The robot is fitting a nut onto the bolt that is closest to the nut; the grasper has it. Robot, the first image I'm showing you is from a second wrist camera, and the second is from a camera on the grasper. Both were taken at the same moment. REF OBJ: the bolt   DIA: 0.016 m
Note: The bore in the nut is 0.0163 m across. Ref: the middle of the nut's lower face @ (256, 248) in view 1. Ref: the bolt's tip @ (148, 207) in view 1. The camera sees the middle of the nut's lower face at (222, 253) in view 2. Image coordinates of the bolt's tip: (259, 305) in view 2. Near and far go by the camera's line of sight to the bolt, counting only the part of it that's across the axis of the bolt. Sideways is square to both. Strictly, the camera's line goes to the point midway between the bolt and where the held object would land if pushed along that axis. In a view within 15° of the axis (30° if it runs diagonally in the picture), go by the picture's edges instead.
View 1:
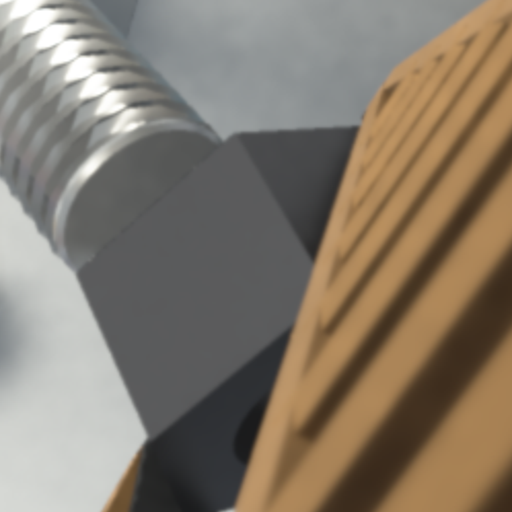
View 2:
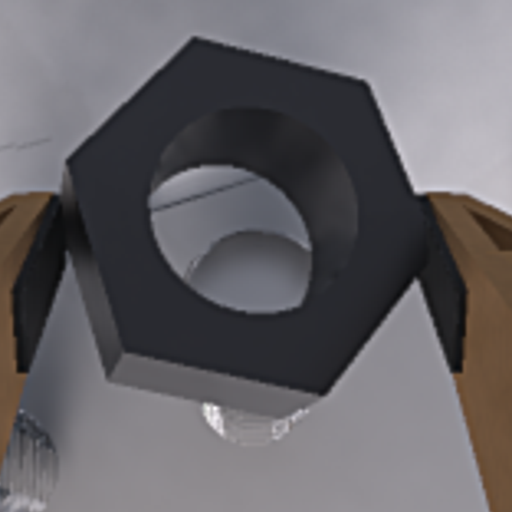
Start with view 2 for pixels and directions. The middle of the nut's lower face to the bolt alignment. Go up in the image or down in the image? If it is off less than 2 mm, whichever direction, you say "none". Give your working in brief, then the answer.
Leading end at (222, 253), bolt at (259, 305)
Gap along the axis ≈ 9.2 mm
Pushed straight on, it lands at (223, 279)
Its miss has a component of 26.3 px up in the image
Scale that way ≈ 10.43 px/mm
Offset = 26.3 / 10.43 = 2.5 mm
=> Down
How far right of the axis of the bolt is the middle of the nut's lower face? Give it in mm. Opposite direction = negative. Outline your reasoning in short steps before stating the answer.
Leading end at (222, 253), bolt at (259, 305)
Gap along the axis ≈ 9.2 mm
Pushed straight on, it lands at (223, 279)
Its miss has a component of 35.6 px left
Scale that way ≈ 10.47 px/mm
Offset = 35.6 / 10.47 = 3.4 mm
=> -3.4
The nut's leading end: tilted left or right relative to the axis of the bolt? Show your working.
Leading end at (222, 253)
10 mm back along its center line: (246, 219)
If it were straight, that would be at (220, 218)
The difference has a component of 25.6 px right
At about 12.63 px/mm, that's 25.6 / 12.63 = 2.0 mm
Its tail end leans asin(2.0 / 10) = 12° that way, so its leading end points left
=> Left
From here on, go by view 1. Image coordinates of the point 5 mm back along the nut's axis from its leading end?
(286, 300)
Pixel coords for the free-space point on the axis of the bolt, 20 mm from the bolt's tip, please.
(292, 380)
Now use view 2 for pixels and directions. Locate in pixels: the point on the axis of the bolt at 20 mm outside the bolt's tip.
(263, 246)
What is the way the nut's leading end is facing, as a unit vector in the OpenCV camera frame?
[-0.20, 0.40, 0.89]
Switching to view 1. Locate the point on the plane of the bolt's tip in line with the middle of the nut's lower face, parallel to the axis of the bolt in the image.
(193, 177)
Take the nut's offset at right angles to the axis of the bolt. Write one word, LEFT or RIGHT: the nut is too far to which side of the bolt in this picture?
RIGHT
